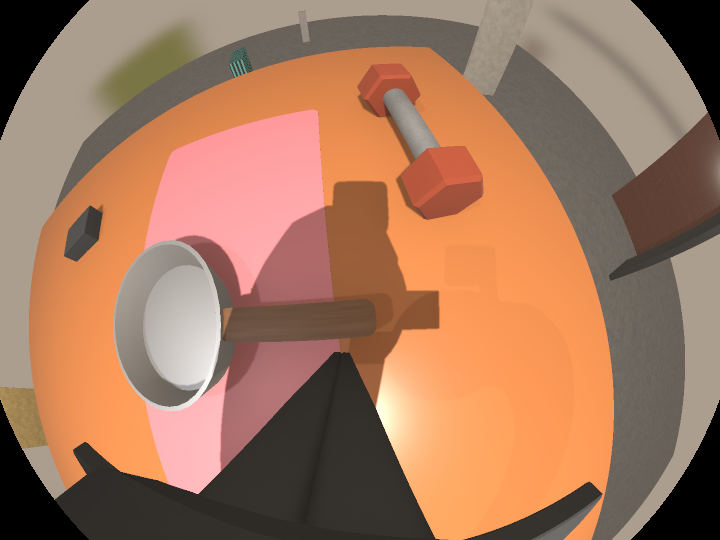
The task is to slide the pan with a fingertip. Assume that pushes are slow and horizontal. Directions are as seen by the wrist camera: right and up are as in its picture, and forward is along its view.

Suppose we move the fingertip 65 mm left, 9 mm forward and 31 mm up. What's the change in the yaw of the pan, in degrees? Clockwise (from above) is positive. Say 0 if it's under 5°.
-19

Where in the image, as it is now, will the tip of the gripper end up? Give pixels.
(242, 301)

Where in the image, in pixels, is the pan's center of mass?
(180, 326)

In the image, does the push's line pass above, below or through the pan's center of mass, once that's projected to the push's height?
Above it

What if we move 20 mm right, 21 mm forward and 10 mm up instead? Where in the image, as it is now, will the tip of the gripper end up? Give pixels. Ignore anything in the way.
(375, 333)

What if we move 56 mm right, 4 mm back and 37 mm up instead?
(440, 296)
